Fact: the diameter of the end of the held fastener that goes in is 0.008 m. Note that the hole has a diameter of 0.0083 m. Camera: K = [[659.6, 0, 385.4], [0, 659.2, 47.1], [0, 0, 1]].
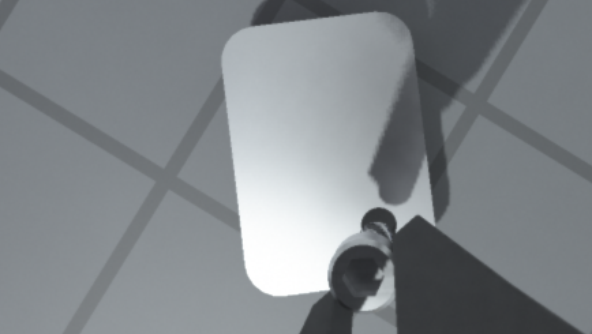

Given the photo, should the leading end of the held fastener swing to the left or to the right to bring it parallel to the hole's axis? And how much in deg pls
left, 5 degrees
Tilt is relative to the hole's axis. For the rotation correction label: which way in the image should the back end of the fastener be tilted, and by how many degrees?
Right, 5°
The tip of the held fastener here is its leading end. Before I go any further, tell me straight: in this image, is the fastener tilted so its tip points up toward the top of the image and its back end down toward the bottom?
No
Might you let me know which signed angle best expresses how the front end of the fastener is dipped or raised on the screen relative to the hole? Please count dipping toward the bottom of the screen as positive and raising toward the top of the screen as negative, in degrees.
+3°
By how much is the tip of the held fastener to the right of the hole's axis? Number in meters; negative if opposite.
-0.0005
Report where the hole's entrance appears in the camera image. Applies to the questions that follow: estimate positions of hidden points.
(378, 225)
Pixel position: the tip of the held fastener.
(376, 240)
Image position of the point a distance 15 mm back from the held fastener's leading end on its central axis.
(370, 258)
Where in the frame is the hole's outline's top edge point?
(378, 207)
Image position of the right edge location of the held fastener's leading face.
(395, 240)
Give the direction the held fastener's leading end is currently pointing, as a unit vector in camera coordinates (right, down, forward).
[0.07, 0.07, 1.00]
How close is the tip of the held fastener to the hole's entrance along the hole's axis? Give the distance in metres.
Can't tell exactly when looking along the axis: probably 0.0050 to 0.0220 m. A side view would settle it.
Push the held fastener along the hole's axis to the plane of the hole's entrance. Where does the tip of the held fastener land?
(376, 223)
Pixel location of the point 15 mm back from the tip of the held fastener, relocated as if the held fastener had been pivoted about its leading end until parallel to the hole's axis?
(376, 263)
